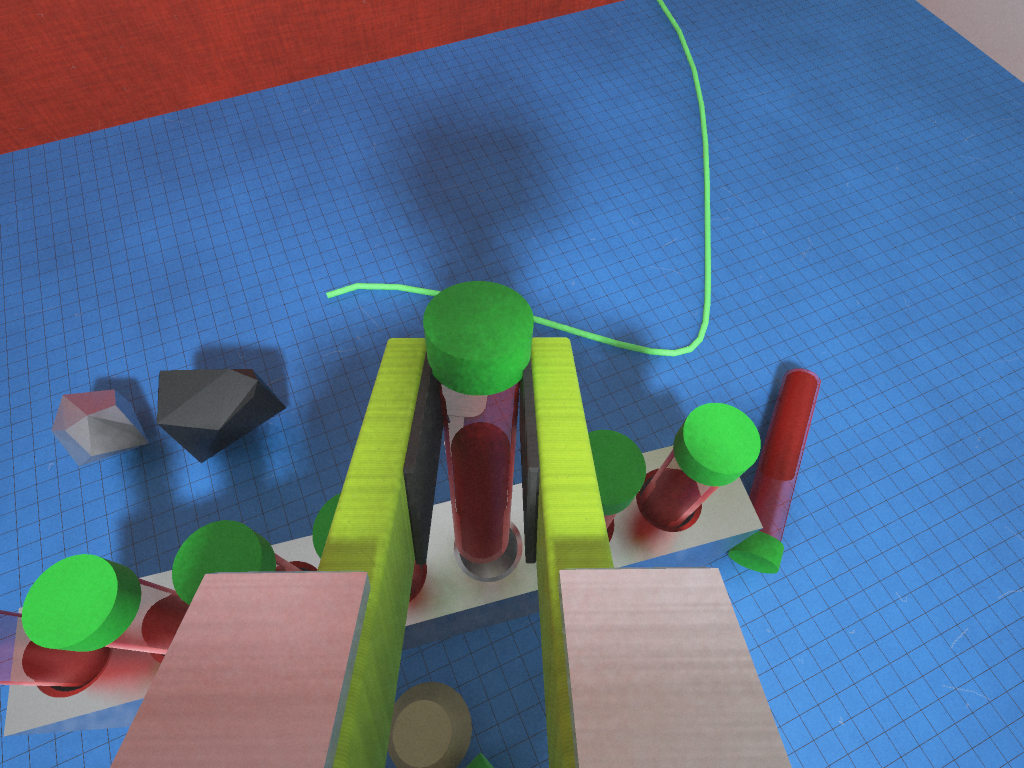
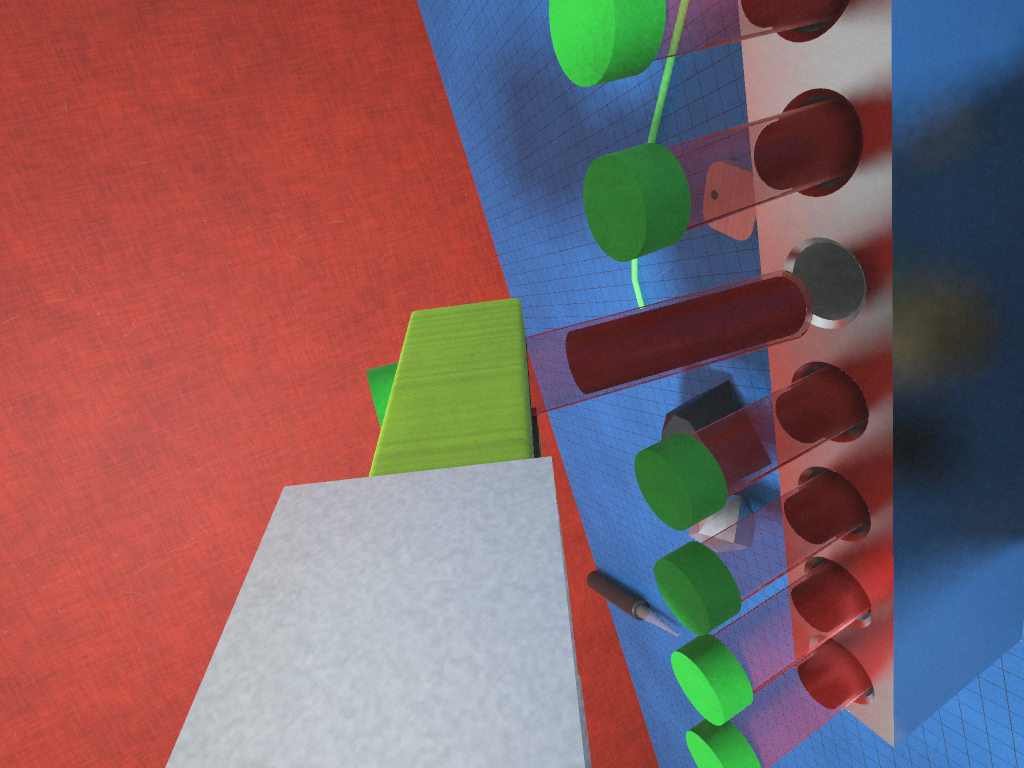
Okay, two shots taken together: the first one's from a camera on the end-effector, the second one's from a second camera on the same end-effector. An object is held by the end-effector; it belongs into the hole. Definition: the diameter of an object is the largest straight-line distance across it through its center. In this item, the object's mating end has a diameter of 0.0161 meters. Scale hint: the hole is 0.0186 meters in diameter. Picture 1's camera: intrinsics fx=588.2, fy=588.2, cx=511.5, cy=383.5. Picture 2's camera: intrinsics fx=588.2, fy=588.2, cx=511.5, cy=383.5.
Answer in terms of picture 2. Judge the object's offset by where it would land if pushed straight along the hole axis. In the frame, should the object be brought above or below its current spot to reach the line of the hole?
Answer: Above
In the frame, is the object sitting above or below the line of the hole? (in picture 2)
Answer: Below
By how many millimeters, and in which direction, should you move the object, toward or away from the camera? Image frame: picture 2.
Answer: 1.1 mm toward the camera
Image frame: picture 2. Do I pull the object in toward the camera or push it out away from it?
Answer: Pull it in toward the camera, 1.1 mm.
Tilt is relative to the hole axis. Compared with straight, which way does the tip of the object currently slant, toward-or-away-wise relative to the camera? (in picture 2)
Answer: Toward the camera
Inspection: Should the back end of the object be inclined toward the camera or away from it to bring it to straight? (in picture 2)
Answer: The back end should be inclined 7° toward the camera.
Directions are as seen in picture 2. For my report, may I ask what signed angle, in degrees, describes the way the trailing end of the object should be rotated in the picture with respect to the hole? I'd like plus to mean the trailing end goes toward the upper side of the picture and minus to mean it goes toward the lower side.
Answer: -7°
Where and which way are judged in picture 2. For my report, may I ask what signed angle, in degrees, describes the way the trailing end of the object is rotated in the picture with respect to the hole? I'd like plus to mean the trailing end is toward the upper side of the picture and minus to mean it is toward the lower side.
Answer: +7°
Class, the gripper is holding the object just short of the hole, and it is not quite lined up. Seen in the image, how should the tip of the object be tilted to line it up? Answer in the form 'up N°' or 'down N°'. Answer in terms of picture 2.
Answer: up 7°
